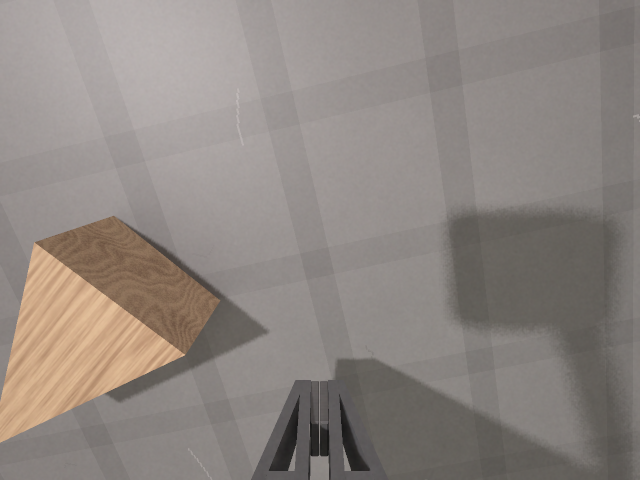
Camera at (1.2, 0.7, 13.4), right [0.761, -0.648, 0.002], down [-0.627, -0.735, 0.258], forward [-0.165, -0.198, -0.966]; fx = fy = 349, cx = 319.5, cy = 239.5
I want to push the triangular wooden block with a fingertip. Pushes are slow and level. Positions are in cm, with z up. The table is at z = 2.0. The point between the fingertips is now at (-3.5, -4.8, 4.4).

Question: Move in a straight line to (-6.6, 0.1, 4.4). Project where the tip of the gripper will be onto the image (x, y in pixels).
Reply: (128, 344)

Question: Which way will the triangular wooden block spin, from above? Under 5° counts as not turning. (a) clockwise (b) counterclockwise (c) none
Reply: b

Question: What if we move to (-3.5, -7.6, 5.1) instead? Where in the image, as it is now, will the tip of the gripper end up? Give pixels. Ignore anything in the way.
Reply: (379, 472)

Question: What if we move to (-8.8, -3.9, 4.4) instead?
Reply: (176, 470)

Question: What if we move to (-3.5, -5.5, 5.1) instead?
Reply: (334, 427)

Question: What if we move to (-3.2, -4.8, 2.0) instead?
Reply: (324, 347)
